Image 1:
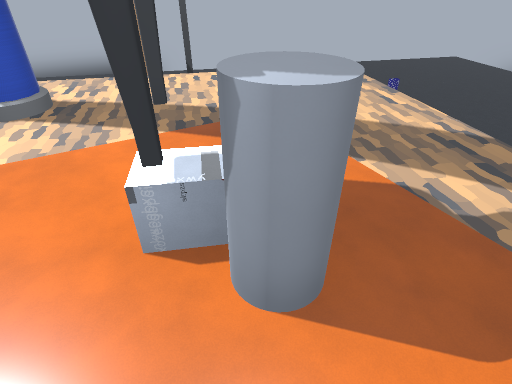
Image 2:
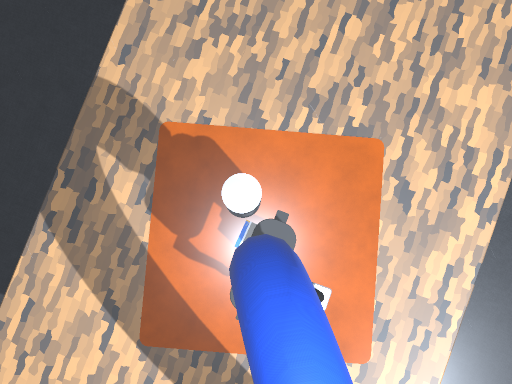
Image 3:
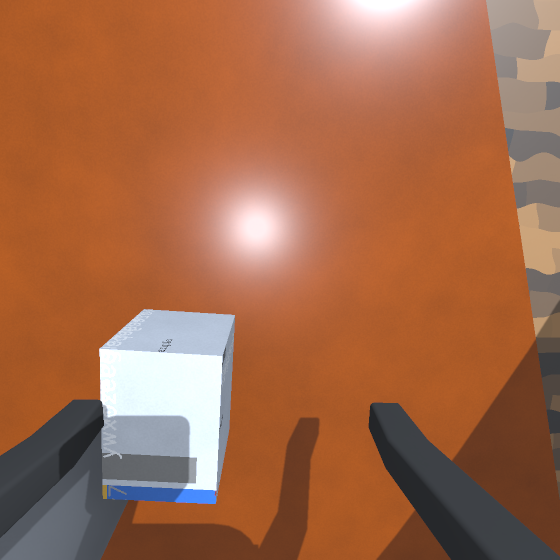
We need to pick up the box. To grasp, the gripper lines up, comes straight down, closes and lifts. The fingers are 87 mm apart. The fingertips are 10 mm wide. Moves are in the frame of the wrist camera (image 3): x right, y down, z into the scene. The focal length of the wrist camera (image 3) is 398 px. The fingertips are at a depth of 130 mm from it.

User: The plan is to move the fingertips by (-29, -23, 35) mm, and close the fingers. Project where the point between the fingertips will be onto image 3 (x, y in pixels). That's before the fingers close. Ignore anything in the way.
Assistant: (177, 331)

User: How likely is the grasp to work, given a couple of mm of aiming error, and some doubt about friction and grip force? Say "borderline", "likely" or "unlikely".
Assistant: likely
